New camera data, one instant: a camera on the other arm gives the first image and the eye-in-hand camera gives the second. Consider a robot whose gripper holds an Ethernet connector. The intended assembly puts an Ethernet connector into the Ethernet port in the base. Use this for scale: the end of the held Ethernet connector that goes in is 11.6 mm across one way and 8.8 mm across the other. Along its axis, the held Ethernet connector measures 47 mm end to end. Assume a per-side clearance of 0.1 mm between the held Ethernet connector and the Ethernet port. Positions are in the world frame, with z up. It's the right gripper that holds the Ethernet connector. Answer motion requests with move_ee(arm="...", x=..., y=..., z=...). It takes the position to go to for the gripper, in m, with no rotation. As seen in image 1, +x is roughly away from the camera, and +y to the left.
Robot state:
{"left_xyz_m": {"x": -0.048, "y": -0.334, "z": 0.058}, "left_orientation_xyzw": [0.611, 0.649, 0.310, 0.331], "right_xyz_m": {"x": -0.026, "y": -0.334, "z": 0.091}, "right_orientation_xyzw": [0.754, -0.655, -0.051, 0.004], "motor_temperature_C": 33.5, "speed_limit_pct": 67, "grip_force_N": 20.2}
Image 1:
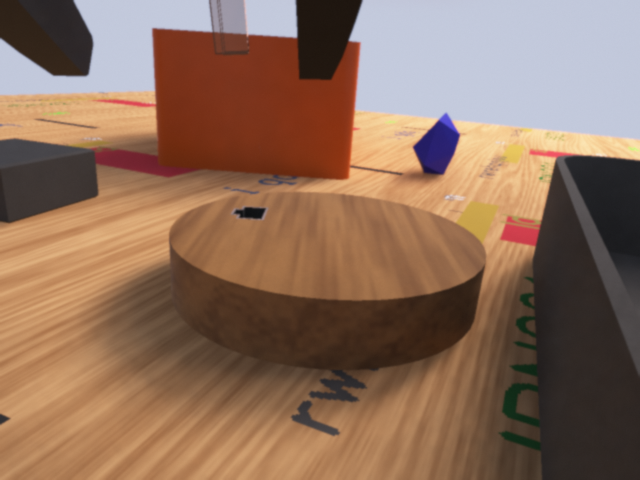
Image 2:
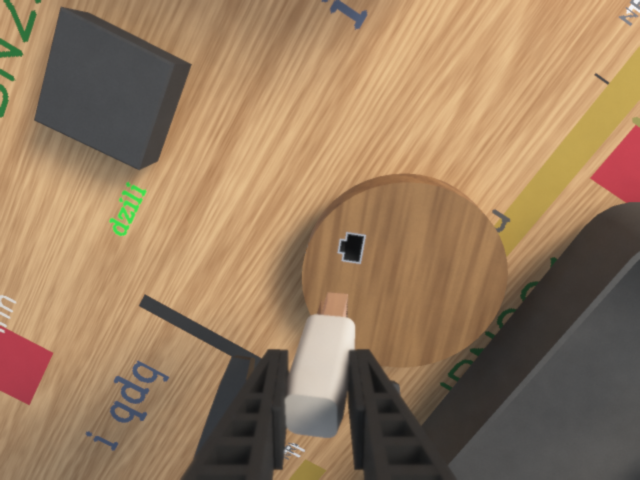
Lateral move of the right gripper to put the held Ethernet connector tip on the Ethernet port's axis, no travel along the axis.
move_ee(arm="right", x=-0.022, y=-0.339, z=0.091)
